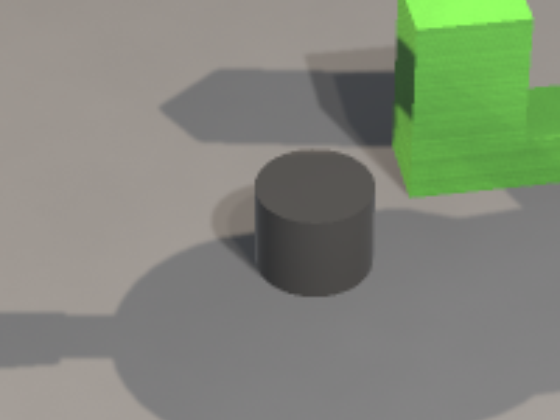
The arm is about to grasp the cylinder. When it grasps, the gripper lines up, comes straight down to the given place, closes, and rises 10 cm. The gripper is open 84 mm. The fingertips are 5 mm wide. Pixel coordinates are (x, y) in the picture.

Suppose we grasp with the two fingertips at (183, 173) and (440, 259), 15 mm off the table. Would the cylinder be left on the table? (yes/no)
no
